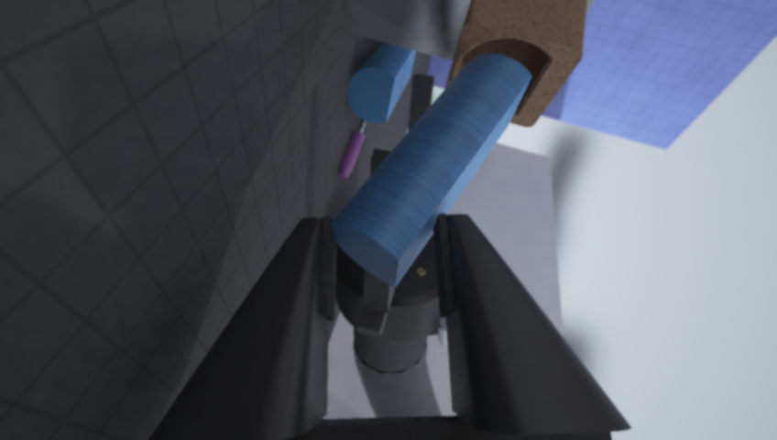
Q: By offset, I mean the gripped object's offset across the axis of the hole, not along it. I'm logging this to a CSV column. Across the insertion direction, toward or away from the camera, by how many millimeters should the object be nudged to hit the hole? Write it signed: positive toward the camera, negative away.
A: -1
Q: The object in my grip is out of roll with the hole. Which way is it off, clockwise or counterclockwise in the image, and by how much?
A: Counterclockwise, by 4°.
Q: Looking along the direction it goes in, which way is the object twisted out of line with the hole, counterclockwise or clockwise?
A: It's twisted 4° counterclockwise out of line.
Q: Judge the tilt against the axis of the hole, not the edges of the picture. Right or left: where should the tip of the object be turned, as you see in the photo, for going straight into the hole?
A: left
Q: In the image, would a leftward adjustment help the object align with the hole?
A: No
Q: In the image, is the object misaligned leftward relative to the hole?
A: Yes
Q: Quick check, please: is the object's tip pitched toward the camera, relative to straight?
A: No
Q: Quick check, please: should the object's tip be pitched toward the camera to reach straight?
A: Yes
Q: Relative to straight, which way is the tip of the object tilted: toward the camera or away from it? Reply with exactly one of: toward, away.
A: away
